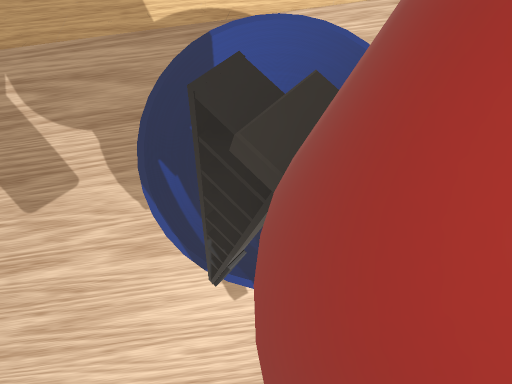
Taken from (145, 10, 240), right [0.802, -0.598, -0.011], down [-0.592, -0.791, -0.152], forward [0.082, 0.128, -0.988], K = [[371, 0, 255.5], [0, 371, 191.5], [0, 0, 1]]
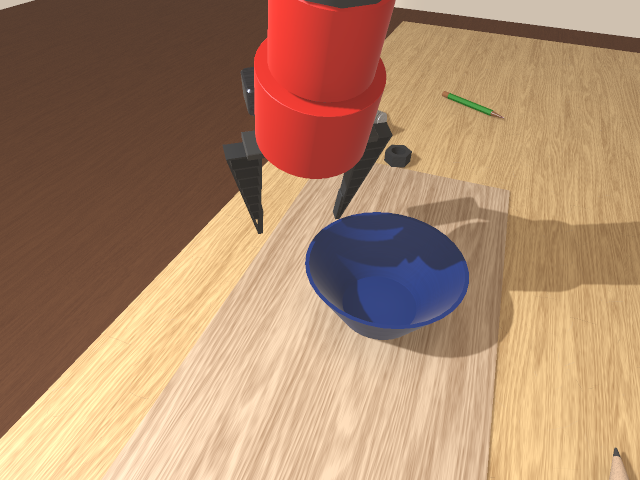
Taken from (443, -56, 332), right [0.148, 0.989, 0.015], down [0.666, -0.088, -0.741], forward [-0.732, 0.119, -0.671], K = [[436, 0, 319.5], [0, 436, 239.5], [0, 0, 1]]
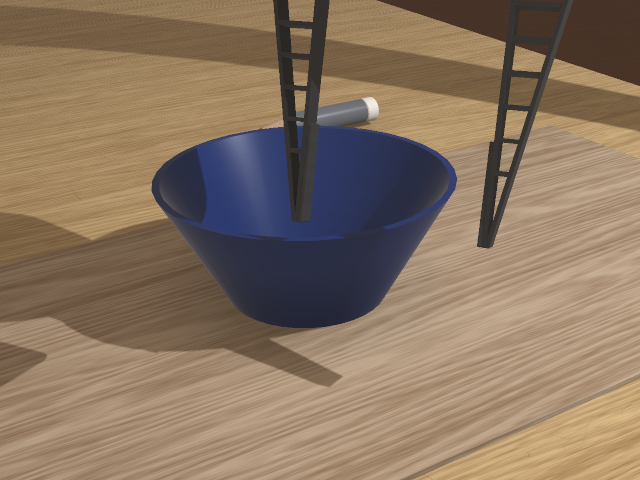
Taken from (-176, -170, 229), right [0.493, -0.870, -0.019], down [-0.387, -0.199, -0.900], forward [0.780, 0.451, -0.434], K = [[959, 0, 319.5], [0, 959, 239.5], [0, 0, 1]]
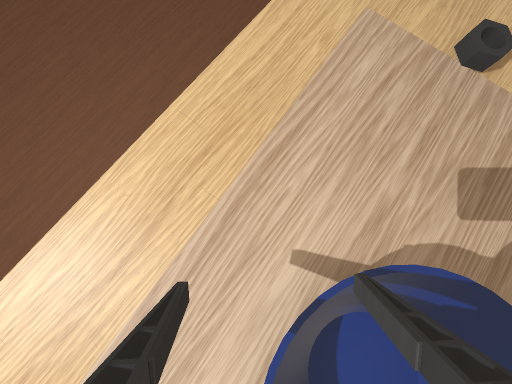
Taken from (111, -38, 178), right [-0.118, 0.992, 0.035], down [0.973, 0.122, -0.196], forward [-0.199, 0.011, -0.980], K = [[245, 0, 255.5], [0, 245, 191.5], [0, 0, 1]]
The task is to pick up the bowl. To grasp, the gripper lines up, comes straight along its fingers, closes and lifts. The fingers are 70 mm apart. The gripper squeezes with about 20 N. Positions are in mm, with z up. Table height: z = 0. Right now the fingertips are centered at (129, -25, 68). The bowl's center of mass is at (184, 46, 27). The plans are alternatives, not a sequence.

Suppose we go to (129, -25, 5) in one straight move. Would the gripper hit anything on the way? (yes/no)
yes

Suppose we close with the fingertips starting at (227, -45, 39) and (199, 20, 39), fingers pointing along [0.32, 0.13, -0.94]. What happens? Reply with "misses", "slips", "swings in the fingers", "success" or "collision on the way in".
swings in the fingers

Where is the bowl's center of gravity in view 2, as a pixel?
(381, 287)

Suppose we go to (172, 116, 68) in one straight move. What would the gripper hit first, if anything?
Nothing

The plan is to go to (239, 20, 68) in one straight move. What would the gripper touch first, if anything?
Nothing
